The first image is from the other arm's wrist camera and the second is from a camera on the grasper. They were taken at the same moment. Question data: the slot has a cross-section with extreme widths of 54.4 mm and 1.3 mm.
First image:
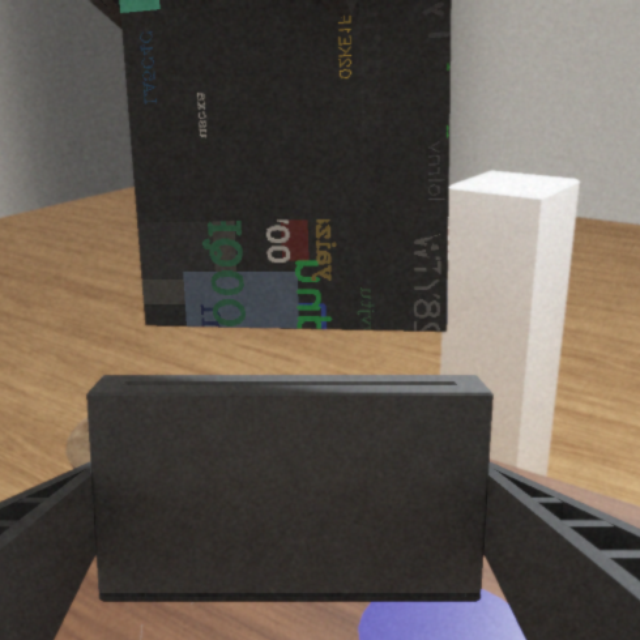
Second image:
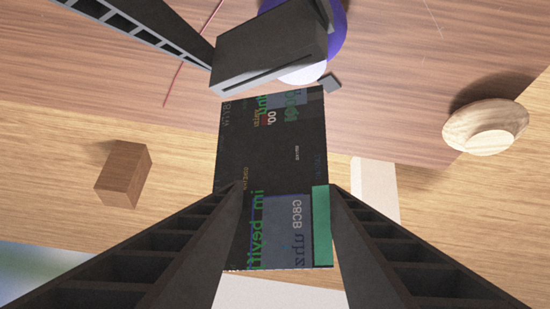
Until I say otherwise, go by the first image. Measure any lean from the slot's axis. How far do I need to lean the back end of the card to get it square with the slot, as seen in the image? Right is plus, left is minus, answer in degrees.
2°
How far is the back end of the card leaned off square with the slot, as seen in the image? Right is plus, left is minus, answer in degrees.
-2°
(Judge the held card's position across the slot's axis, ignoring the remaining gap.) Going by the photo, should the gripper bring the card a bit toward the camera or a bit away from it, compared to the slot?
A bit toward the camera, 6 mm.
